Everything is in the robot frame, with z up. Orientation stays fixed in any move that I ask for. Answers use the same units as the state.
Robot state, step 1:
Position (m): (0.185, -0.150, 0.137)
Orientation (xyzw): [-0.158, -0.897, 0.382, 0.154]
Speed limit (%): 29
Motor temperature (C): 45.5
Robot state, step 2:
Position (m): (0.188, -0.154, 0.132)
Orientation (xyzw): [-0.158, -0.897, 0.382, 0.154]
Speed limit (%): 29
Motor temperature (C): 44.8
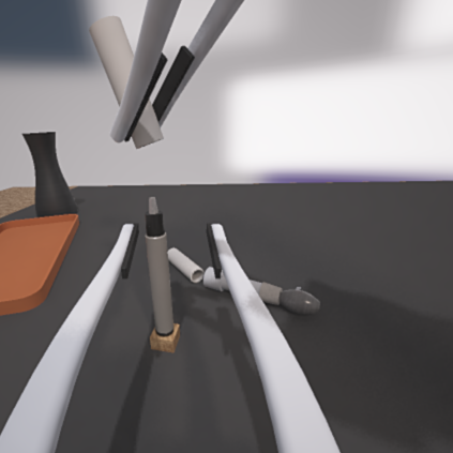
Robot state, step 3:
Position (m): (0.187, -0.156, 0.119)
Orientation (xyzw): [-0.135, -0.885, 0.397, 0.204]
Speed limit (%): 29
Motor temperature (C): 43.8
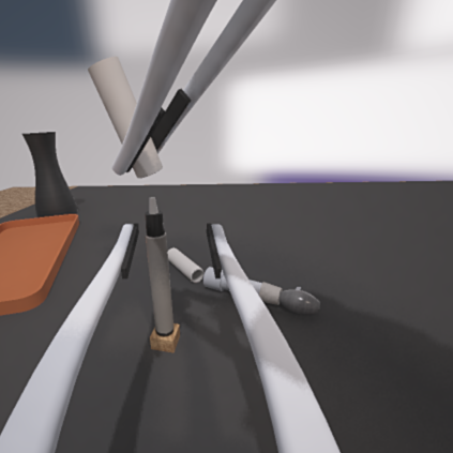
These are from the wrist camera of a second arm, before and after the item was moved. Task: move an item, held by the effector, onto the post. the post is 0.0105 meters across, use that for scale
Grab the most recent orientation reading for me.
[-0.135, -0.885, 0.397, 0.204]
